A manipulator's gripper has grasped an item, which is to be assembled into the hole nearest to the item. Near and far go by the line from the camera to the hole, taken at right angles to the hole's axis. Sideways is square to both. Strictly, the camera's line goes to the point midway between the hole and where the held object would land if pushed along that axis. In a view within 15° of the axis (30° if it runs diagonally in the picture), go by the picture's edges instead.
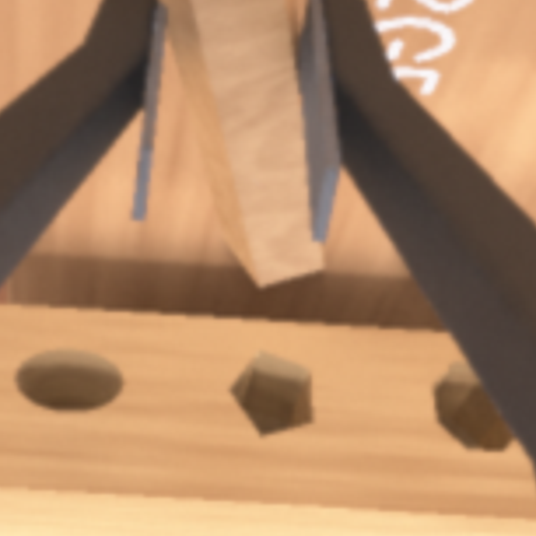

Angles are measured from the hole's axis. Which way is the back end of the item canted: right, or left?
It's canted left.

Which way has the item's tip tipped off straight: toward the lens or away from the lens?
Away from the lens, by 5°.

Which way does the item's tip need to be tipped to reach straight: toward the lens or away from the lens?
Toward the lens, by 5°.

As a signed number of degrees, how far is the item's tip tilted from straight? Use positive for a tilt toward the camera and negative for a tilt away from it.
-5°

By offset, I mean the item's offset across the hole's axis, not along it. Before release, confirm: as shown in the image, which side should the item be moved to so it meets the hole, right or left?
Right

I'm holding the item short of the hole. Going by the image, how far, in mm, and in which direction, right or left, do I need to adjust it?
8 mm, right
